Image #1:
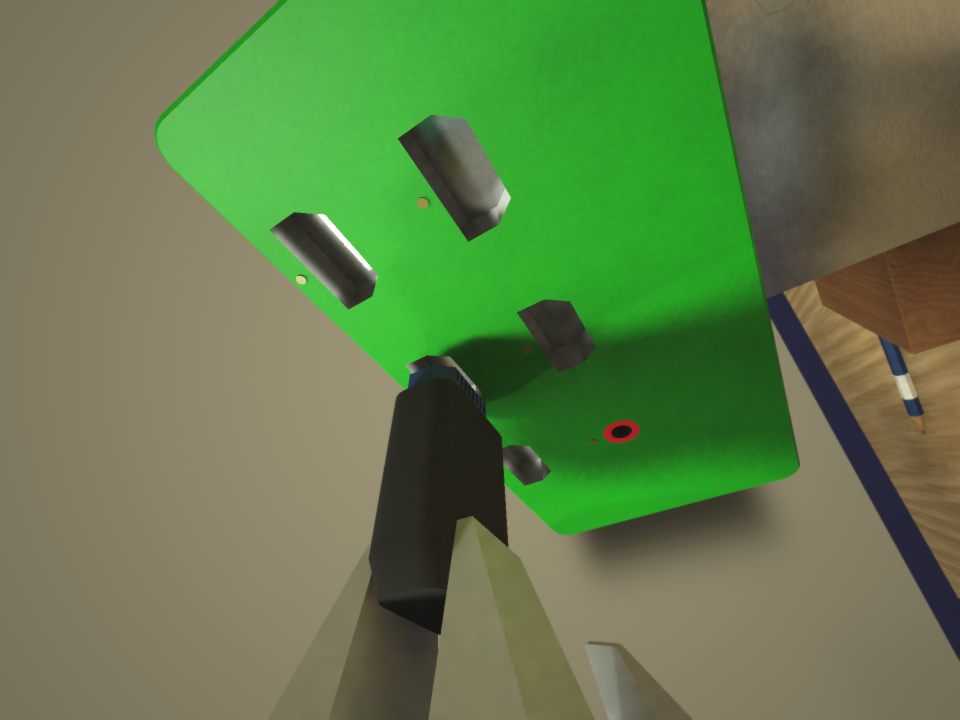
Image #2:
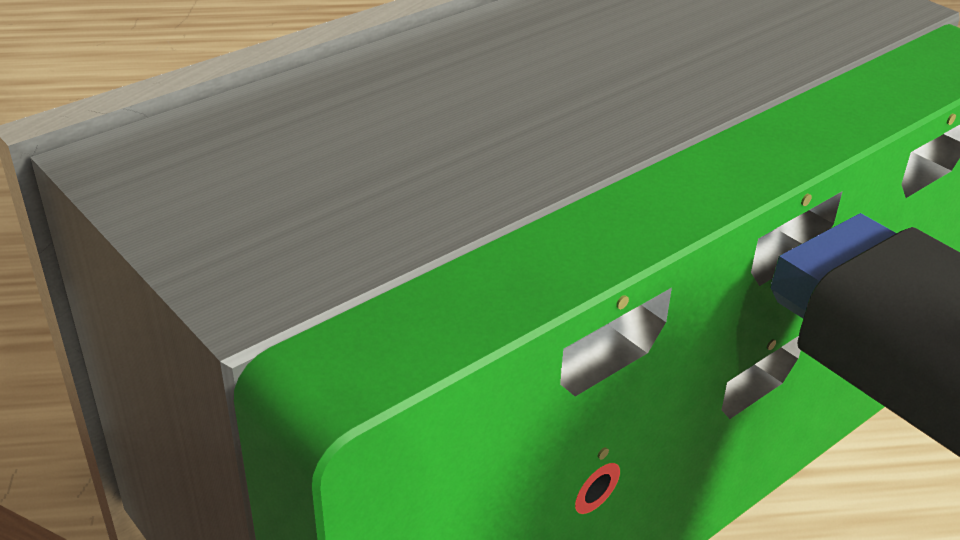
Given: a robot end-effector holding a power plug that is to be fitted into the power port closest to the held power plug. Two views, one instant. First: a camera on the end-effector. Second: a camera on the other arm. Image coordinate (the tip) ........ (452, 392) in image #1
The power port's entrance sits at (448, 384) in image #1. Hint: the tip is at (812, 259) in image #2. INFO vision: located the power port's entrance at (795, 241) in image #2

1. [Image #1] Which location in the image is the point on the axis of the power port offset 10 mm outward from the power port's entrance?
(446, 415)

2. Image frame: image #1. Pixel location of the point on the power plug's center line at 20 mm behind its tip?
(449, 464)

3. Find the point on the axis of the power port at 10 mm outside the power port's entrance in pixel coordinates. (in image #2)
(847, 272)

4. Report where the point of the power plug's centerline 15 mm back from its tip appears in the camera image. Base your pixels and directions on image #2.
(892, 308)

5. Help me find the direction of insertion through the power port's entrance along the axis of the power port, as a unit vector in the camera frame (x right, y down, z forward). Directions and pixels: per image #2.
[-0.64, -0.49, 0.60]

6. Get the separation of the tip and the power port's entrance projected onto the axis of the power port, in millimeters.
3.7

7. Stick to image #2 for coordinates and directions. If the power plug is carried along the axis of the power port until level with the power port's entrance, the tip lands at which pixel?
(793, 248)

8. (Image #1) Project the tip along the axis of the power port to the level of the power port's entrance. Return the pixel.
(453, 381)

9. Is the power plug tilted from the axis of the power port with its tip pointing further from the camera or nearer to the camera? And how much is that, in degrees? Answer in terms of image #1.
0 degrees

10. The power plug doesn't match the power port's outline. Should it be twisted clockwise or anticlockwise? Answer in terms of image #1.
anticlockwise

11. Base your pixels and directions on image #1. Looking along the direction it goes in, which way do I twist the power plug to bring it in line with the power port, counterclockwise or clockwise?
Twist it 2° counterclockwise.

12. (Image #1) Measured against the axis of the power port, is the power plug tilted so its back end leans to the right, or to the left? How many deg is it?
1 degree right

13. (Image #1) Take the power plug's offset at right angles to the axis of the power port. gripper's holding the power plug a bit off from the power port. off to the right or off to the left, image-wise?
to the right

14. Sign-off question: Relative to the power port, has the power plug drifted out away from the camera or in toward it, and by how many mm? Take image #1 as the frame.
In toward the camera, 0.9 mm

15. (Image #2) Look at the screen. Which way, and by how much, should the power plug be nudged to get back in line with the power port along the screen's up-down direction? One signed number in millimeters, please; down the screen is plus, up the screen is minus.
-1.0 mm
